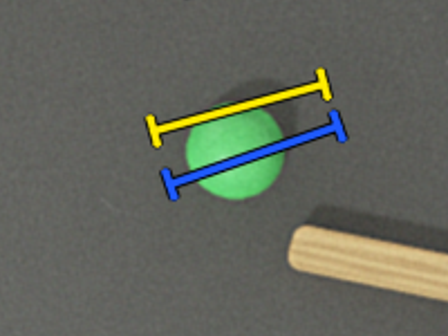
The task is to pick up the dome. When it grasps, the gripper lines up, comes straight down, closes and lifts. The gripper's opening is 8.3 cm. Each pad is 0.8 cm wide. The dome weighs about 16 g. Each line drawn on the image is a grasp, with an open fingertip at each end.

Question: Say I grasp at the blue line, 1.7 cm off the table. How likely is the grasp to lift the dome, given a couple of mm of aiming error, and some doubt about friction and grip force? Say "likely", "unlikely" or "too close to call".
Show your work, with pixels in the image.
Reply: Open fingertips: [169, 184] and [338, 126]
Way in: clear.
The fingers overlap it by 0.5 cm from their tips.
They meet a corner or a slope.
That's too steep for friction to hold.
Answer: unlikely
